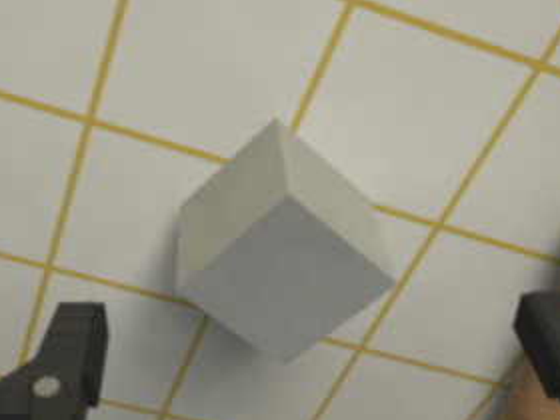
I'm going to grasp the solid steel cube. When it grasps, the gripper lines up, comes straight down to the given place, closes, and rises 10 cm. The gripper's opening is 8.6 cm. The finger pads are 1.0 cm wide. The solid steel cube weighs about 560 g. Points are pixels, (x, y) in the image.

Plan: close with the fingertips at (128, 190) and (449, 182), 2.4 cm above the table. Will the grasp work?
No
